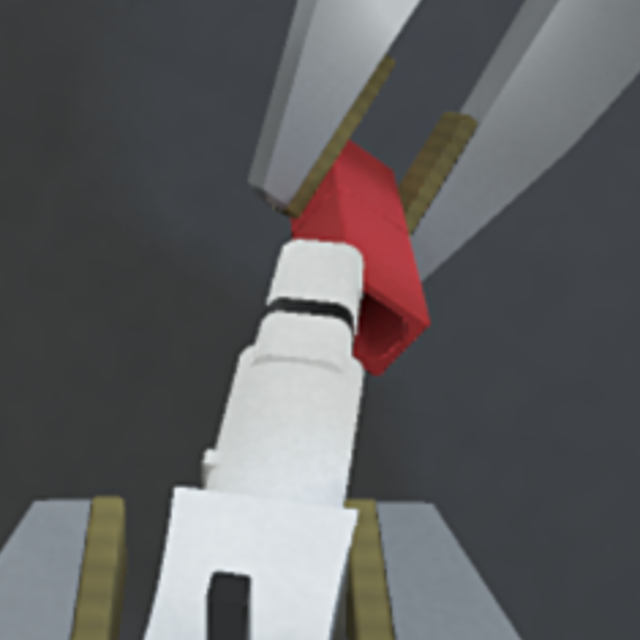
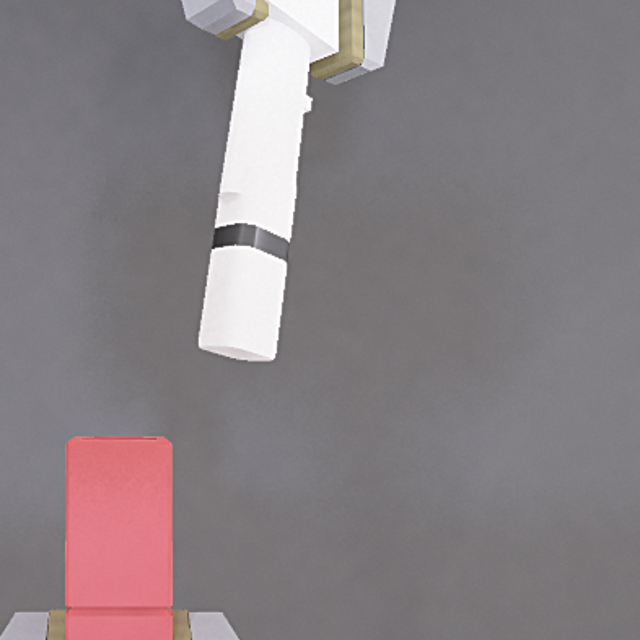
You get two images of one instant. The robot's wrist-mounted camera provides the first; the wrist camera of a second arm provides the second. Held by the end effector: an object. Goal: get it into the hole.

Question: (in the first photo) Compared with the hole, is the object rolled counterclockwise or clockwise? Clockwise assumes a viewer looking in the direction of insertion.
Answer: counterclockwise
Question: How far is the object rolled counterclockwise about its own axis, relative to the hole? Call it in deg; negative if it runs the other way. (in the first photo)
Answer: 37
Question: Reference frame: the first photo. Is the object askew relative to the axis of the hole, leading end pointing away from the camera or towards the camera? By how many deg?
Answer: away, 4 degrees
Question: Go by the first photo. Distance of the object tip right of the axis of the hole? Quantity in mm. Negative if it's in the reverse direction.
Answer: -3
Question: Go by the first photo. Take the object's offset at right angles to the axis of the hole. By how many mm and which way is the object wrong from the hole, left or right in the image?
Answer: 3 mm left
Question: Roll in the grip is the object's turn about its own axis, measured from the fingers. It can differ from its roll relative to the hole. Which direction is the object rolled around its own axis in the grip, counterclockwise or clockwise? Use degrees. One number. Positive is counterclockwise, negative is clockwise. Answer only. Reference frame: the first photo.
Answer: 0
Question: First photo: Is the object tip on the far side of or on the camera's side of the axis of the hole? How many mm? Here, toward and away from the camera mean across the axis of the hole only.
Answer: camera's side, 13 mm
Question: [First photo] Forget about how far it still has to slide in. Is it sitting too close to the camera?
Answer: Yes
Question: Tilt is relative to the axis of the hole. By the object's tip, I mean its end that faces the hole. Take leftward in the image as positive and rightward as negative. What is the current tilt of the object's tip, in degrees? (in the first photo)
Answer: -9°
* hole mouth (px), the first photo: (364,325)
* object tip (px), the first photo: (321,267)
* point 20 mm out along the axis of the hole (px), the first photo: (386,460)
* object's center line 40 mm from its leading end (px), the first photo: (254,588)
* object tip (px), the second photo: (236,353)
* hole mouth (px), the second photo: (118,438)
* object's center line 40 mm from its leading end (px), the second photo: (283,4)
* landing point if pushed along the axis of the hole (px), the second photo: (237,441)
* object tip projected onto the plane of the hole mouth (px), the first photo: (316,217)
